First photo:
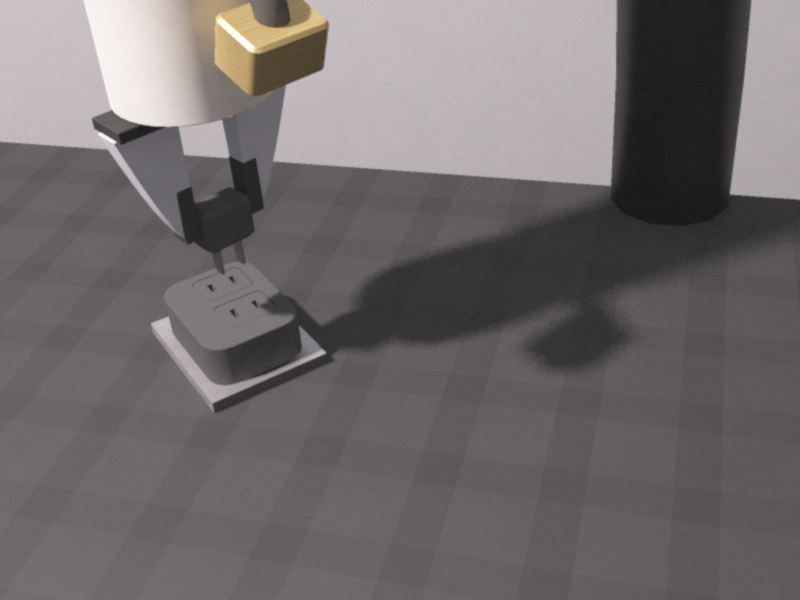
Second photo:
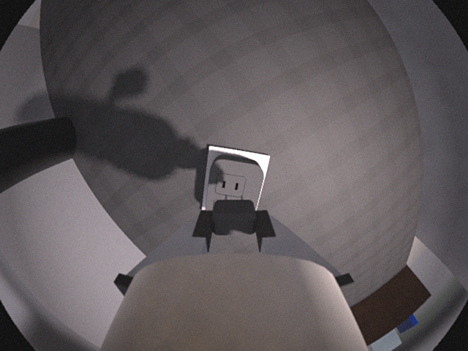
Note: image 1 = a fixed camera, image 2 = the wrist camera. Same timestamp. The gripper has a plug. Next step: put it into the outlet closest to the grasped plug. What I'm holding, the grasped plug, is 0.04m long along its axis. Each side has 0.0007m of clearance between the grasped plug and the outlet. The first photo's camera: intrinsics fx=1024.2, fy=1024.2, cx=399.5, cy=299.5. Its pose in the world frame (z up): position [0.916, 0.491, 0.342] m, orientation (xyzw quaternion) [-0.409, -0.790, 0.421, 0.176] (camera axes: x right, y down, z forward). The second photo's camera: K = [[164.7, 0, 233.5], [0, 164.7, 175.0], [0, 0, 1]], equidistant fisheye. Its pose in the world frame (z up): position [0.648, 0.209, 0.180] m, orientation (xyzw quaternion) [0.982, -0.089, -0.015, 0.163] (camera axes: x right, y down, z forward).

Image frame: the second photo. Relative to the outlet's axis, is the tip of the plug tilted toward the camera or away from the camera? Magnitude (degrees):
0 deg

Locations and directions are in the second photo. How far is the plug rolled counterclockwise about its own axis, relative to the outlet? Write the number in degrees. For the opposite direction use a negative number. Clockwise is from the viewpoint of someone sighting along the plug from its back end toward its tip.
+10

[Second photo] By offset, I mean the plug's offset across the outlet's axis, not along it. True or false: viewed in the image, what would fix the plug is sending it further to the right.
False

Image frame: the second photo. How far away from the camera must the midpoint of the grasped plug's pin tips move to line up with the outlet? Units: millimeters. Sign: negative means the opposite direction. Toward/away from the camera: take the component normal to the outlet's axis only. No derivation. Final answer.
-0.1
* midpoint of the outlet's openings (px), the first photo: (245,308)
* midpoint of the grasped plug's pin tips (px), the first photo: (231,267)
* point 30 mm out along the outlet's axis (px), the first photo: (236,261)
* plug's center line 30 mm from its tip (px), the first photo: (221,216)
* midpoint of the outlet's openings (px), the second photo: (230,185)
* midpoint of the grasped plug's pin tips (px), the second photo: (234,198)
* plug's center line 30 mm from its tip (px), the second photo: (234,218)
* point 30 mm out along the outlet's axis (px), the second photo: (229,199)
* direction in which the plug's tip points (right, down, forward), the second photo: [0.00, -0.32, 0.95]
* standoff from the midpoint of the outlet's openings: 27.8 mm
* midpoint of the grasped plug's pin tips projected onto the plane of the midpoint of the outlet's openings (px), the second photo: (234,185)
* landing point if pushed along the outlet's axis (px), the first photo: (239,311)
